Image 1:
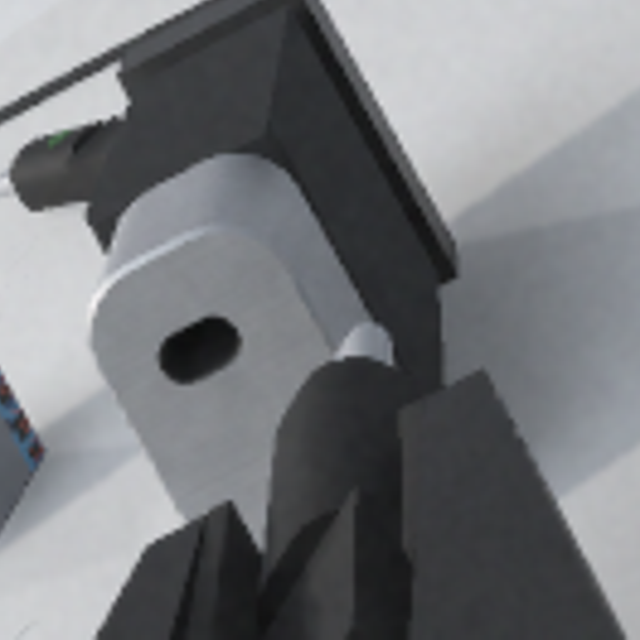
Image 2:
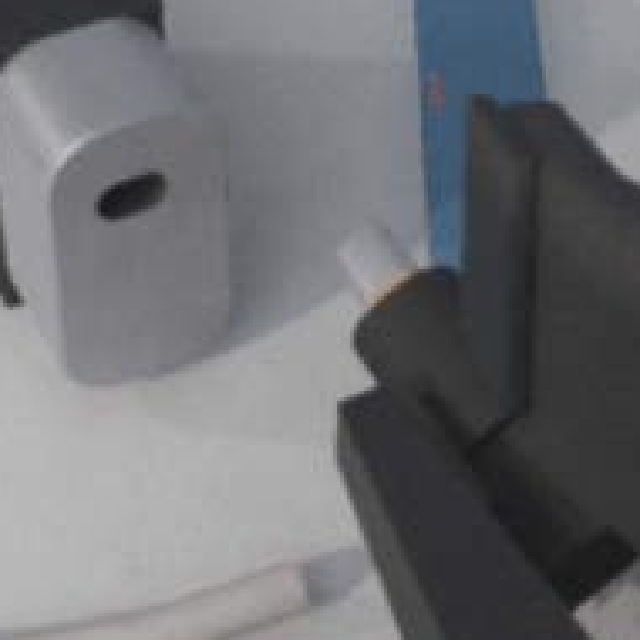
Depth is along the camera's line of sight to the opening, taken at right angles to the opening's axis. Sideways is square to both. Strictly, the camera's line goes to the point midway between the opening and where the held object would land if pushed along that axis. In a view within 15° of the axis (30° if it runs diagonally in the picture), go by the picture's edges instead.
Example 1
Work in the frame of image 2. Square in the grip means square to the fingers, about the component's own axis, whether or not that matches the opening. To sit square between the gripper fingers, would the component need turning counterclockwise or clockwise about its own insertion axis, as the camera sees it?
Clockwise

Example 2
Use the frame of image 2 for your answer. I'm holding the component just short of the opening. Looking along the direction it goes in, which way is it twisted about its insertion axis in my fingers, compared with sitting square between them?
Counterclockwise

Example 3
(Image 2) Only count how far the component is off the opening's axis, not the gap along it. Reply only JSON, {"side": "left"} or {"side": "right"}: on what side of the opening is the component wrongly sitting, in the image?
{"side": "right"}

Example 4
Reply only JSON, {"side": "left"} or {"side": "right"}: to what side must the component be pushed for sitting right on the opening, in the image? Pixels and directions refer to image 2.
{"side": "left"}

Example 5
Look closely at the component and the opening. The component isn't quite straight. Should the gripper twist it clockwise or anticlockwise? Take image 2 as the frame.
clockwise

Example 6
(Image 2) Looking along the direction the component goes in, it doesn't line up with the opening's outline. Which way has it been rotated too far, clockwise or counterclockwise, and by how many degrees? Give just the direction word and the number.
counterclockwise 31

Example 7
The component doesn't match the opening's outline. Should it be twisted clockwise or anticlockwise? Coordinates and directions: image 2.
clockwise
